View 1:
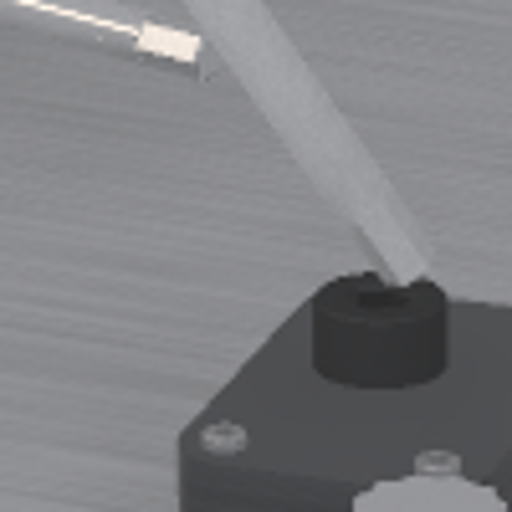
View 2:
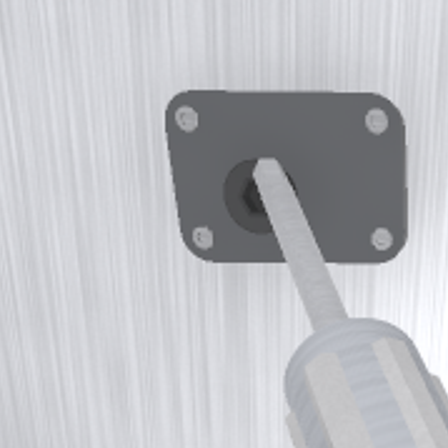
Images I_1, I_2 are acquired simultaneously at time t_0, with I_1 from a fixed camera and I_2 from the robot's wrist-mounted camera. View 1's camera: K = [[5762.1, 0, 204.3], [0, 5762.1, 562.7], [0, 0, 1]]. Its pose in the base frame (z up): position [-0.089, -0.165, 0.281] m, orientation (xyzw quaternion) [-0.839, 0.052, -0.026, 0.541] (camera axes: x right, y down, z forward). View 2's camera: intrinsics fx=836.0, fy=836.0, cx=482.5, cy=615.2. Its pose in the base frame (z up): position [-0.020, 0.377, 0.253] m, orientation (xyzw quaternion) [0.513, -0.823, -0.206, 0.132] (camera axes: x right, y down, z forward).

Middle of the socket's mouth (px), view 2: [256, 197]
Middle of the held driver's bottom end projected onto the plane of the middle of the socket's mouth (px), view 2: [273, 171]
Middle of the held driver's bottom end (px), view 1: [412, 268]
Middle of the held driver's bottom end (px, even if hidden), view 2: [268, 172]

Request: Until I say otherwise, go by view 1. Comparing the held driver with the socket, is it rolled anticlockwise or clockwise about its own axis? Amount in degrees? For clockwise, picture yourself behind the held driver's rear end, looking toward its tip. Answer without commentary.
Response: 0°
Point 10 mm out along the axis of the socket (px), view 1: [380, 211]
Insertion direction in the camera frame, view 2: [0.00, -0.47, 0.88]
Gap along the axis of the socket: 0.54 cm
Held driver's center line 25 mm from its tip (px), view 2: [293, 232]

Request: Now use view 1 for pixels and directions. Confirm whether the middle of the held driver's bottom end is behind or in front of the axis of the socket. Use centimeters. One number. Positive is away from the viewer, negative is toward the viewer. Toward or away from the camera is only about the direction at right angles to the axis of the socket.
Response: -0.57

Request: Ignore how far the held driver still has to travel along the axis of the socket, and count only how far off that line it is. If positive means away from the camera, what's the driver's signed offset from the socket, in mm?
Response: -5.7 mm
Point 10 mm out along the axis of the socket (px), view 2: [246, 199]

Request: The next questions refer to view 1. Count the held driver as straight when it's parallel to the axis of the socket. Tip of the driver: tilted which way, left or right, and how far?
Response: 31° to the right

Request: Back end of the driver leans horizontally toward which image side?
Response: Left

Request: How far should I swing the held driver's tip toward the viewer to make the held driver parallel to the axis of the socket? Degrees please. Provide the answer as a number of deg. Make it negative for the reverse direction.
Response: 13

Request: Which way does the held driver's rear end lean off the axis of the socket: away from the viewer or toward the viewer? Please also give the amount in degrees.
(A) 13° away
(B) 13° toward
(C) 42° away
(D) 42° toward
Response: B
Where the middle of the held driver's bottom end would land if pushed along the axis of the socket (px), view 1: [412, 314]
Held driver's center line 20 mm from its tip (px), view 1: [318, 136]
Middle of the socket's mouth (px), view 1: [380, 295]

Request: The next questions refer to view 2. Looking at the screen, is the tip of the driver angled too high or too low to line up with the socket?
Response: Too high

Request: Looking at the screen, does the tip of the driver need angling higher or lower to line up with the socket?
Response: Lower
